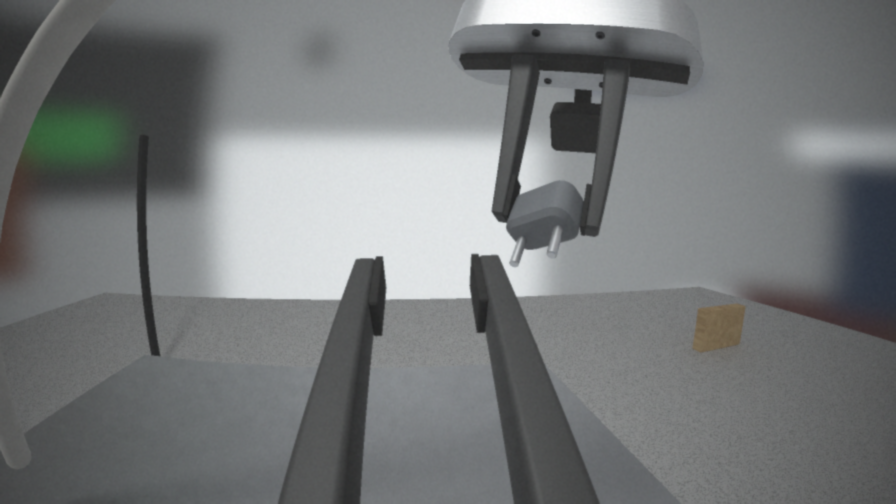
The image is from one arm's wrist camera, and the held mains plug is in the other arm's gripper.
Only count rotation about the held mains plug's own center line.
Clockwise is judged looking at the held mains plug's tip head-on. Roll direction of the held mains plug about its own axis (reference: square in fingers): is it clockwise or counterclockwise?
counterclockwise

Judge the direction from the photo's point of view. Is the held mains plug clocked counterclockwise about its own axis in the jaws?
yes

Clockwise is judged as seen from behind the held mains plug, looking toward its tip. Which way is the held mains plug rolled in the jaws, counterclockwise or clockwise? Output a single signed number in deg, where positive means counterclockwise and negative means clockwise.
-30.7

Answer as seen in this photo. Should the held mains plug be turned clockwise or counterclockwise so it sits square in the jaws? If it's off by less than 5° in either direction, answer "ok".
clockwise
